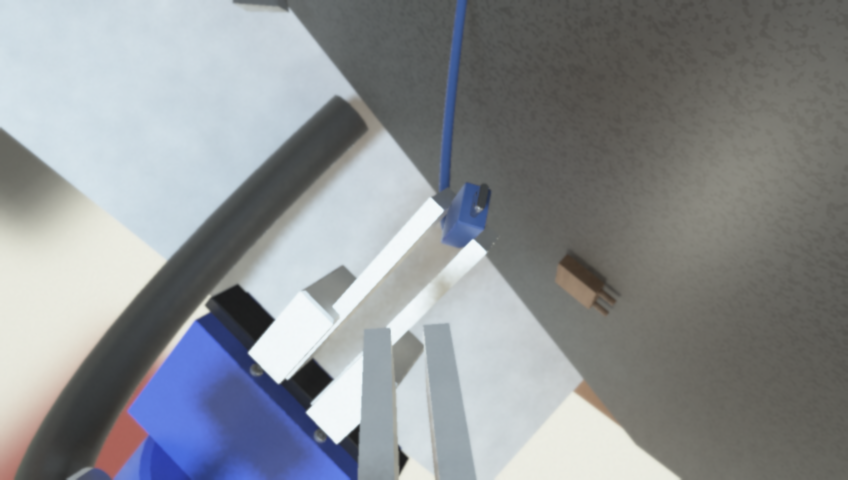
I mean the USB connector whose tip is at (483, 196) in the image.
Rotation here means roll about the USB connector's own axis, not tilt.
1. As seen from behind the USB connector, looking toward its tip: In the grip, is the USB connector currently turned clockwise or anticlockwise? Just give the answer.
clockwise
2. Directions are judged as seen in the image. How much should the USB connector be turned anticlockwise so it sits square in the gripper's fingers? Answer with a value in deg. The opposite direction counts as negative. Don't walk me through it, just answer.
-31
